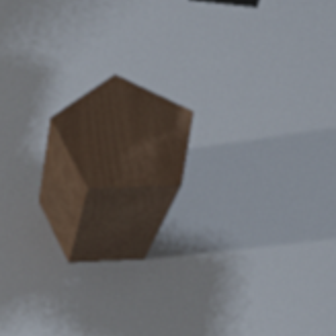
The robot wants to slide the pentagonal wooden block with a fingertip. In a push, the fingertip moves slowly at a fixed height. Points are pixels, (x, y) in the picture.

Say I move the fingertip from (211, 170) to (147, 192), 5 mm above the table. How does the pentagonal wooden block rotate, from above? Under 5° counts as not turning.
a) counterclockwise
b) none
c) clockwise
b
